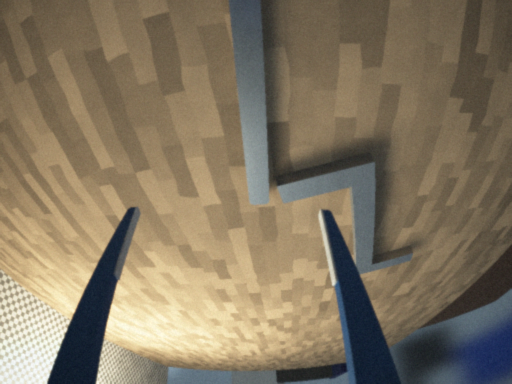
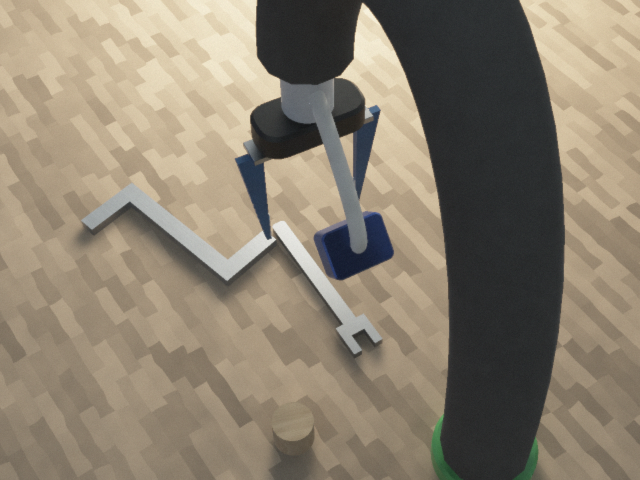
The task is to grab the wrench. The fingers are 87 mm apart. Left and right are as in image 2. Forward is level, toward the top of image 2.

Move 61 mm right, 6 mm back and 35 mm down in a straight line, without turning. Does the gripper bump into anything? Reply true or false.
false
